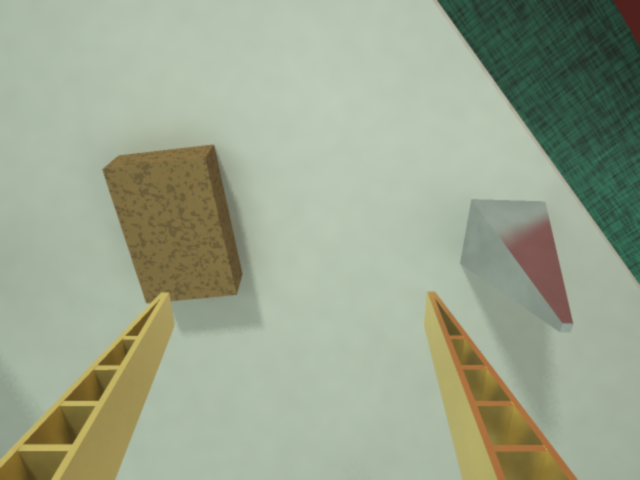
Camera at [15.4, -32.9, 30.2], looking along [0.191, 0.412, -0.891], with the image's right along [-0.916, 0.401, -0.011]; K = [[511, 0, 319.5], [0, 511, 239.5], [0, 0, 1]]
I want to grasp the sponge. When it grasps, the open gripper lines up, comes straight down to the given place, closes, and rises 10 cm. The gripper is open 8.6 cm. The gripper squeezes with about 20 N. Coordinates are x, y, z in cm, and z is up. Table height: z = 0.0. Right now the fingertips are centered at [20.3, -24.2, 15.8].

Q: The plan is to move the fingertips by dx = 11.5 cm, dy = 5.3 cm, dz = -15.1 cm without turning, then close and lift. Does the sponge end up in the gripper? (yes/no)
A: no

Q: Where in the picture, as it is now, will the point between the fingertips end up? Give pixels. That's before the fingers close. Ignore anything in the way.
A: [189, 296]

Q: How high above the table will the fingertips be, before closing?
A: 0.8 cm

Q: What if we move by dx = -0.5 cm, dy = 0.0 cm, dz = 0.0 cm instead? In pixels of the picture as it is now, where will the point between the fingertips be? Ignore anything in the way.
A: [311, 304]

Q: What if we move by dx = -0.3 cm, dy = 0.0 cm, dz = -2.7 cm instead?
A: [308, 266]
